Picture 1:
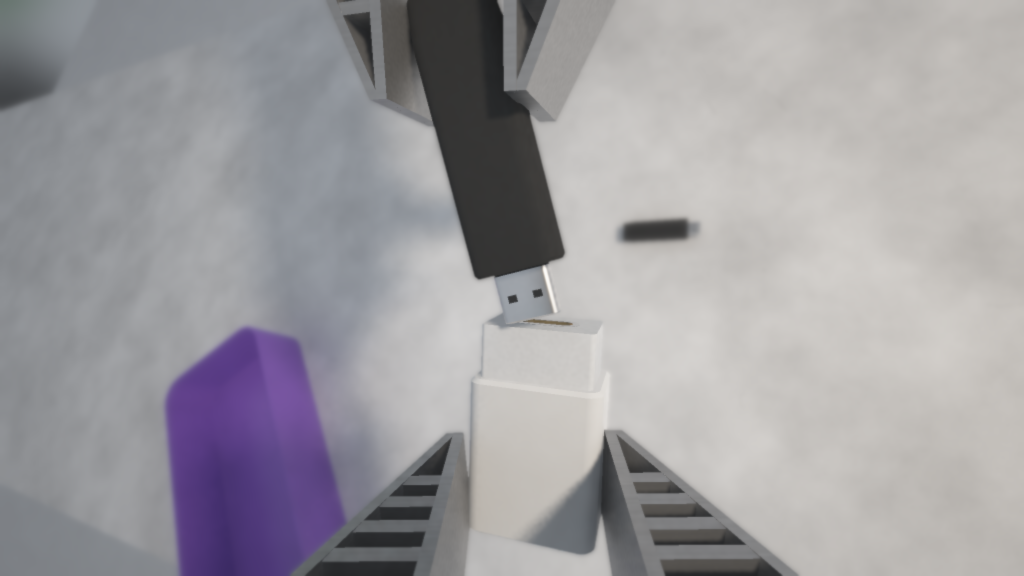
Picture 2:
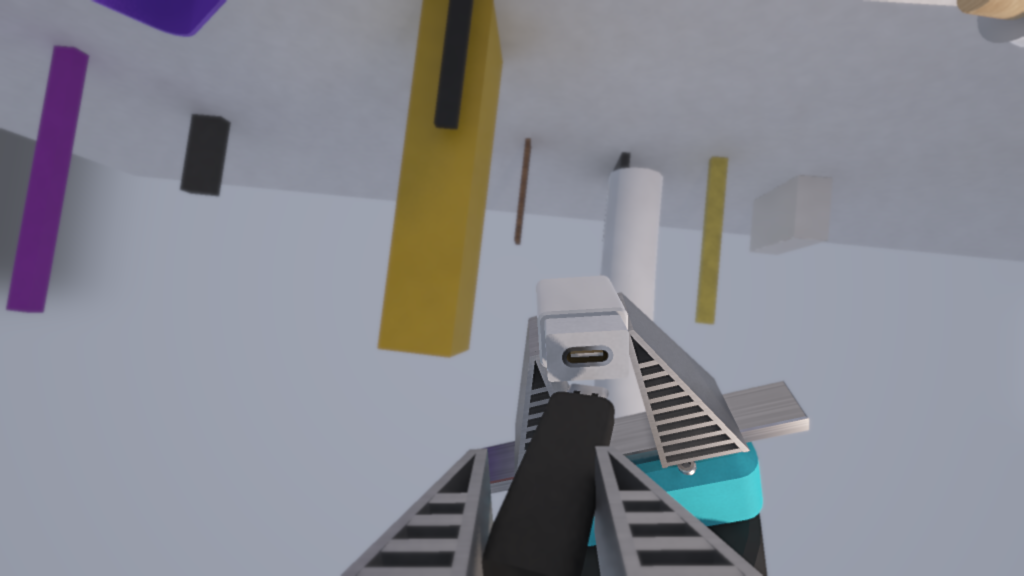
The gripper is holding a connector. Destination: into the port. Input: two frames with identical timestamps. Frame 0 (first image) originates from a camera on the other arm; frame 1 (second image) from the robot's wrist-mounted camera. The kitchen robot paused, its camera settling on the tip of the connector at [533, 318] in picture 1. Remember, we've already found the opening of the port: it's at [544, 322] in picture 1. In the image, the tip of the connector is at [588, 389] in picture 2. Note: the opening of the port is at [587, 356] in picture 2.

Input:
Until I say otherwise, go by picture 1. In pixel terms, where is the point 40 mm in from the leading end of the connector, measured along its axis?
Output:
[458, 30]

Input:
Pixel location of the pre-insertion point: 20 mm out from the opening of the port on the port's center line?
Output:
[550, 188]

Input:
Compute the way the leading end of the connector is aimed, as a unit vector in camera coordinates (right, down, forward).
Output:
[0.25, 0.97, 0.05]

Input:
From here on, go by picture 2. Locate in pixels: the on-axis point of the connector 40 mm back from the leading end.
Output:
[534, 554]

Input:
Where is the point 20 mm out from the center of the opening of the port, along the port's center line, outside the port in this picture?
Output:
[601, 413]

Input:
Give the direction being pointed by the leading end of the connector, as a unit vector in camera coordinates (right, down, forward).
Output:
[0.33, -0.35, 0.88]

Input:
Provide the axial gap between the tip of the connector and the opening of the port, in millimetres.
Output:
1.8 mm

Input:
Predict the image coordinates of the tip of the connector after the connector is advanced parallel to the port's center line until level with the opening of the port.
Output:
[587, 385]

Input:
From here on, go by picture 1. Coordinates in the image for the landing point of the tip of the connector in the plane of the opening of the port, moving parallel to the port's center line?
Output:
[533, 330]

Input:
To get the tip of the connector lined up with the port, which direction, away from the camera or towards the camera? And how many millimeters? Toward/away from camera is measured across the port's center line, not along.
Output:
away, 6.6 mm

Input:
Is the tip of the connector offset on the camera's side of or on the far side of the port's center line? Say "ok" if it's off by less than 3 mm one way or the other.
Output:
camera's side

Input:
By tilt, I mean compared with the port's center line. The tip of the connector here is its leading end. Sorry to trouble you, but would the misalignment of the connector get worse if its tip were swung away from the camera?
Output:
No

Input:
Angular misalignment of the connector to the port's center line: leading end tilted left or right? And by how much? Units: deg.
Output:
right, 17°

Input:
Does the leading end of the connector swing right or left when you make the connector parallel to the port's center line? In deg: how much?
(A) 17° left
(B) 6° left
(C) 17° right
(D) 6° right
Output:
A
